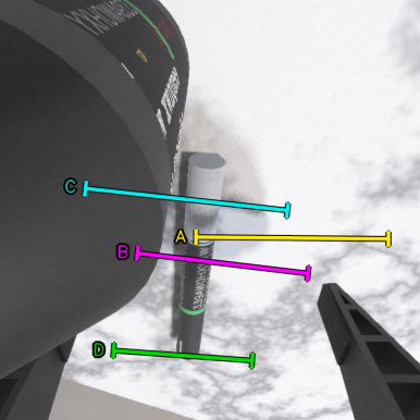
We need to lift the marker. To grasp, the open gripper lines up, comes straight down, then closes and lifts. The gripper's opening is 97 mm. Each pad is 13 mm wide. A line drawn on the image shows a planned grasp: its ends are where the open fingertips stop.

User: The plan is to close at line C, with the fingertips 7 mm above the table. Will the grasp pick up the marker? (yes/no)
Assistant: yes
